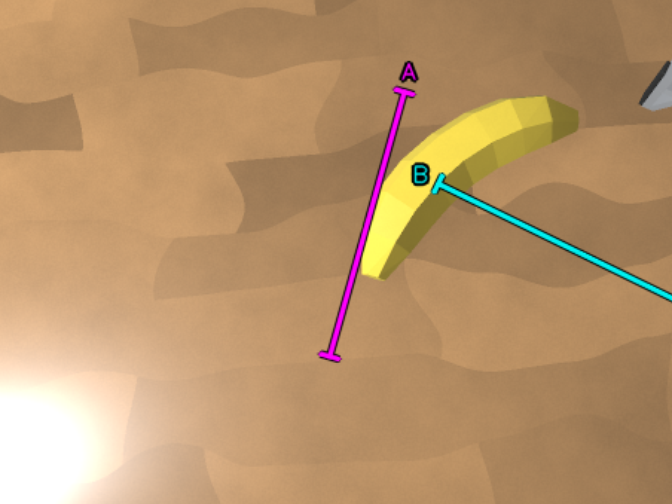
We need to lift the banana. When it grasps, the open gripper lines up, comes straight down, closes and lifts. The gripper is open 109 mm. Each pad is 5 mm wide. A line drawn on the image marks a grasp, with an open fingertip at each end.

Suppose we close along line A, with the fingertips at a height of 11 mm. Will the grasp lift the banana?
No
